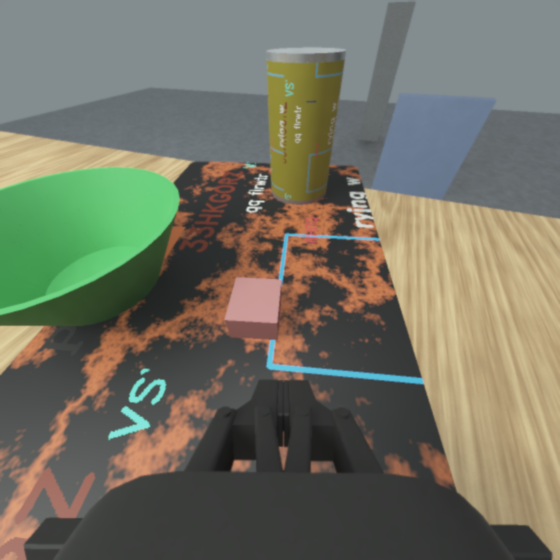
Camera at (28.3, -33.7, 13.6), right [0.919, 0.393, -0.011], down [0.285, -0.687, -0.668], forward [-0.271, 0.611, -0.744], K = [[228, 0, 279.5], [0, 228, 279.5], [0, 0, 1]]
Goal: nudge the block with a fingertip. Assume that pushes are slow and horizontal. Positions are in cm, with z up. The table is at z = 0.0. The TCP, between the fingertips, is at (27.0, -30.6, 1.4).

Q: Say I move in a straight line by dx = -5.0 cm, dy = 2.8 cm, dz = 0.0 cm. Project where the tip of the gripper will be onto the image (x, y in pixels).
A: (227, 316)

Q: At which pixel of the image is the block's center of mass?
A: (256, 307)

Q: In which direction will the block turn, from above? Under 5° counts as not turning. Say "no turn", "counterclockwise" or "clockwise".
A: clockwise

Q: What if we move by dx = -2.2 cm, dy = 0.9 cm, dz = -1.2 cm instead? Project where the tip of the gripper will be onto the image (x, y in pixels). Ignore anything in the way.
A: (255, 368)
